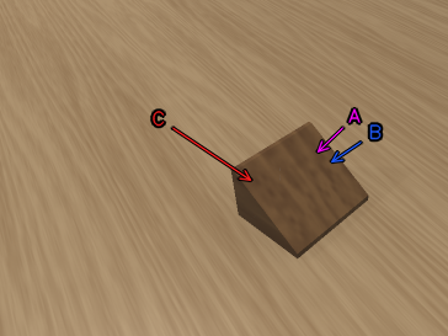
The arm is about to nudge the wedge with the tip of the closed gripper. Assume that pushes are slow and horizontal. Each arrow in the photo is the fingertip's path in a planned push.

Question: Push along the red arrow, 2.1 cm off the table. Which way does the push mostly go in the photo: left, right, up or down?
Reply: right

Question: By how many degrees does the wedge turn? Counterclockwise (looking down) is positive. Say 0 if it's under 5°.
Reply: 34
